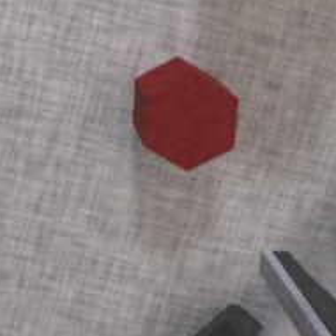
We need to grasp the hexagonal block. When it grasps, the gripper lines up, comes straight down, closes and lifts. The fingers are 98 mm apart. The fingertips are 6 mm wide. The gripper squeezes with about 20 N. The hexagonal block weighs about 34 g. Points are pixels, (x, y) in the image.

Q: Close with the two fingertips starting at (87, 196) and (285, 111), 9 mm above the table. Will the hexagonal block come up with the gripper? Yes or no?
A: No
